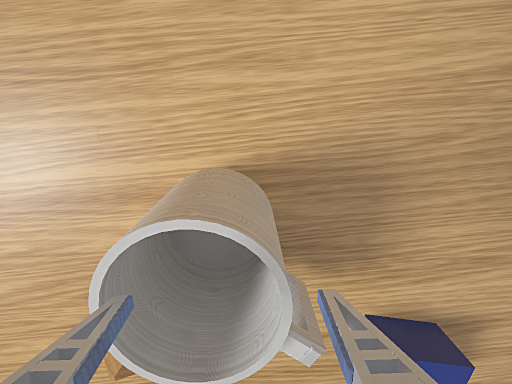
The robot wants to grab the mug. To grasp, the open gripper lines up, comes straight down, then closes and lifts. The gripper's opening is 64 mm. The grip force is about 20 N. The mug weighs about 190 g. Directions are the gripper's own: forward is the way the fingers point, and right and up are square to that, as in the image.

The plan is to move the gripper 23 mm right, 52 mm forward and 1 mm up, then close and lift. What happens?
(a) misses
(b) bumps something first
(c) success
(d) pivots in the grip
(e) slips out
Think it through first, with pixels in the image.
Open fingertips: (217, 232) and (335, 228)
Their height above the table: 33 mm
Way in: clear.
The fingers overlap it by 51 mm from their tips.
Width at the pads: 3 mm
Once gripped, the pads press on it head-on.
Weight: about 190 g
Center of mass: (220, 254), 31 mm horizontally from the middle of where it's gripped
The pads can hold that.
Answer: c

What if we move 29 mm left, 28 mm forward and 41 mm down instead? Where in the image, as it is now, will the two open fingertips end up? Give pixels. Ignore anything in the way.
(111, 334) and (241, 330)

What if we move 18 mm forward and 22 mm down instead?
(158, 316) and (305, 312)
